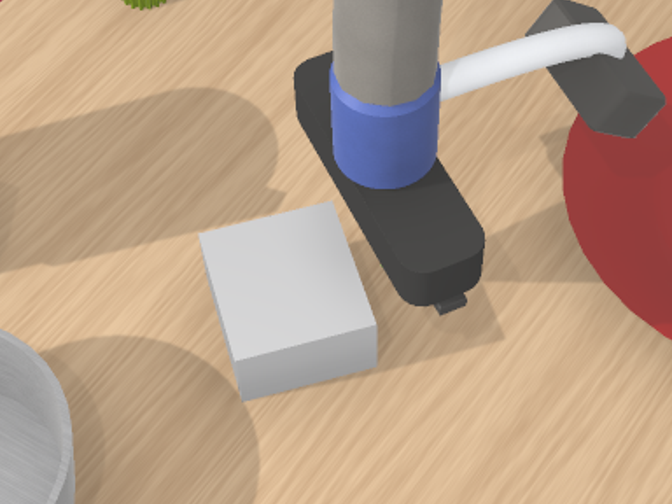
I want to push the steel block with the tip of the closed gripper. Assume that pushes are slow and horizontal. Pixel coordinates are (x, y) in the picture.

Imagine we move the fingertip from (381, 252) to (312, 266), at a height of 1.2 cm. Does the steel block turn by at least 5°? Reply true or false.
true
